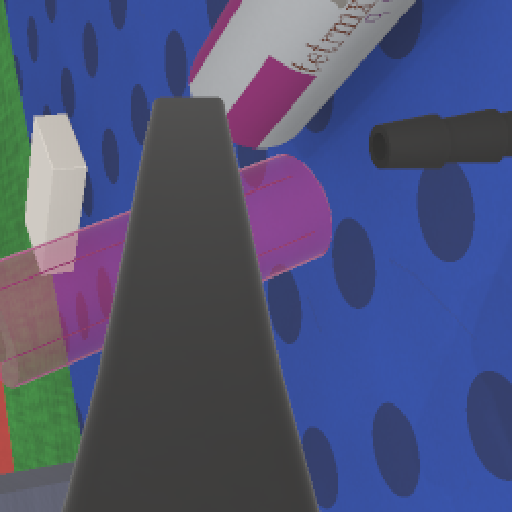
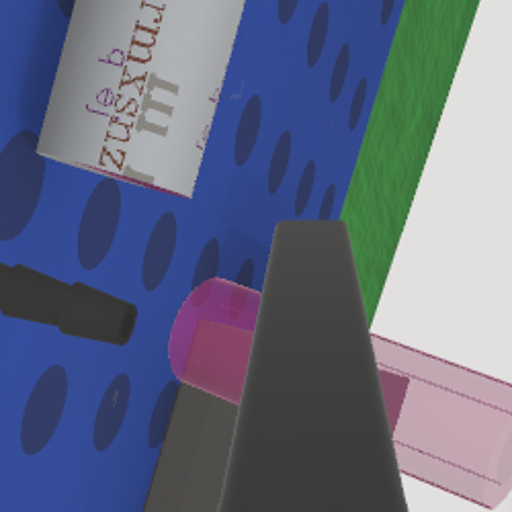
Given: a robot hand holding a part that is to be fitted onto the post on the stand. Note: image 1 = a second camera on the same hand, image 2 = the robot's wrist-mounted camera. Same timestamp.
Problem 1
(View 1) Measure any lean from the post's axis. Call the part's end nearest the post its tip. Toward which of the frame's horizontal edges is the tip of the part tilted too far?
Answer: Toward the top edge

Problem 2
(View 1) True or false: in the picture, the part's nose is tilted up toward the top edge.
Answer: True

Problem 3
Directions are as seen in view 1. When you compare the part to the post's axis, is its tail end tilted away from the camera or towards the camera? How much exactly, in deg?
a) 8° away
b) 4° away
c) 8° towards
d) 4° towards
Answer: c

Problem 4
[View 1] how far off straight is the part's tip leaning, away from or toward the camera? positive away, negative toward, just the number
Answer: +8°

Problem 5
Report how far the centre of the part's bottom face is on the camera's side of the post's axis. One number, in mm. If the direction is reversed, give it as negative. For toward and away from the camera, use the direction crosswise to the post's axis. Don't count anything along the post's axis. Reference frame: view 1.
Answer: -0.4
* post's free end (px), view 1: (379,146)
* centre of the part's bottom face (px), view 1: (299,205)
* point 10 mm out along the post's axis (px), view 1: (280,156)
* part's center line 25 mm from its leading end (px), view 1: (56,303)
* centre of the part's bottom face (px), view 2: (201,329)
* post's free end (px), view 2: (127,325)
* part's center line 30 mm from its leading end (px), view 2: (501,446)
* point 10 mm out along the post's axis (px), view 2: (224,354)
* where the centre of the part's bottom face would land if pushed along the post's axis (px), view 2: (117,304)
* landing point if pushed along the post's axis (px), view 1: (381,196)
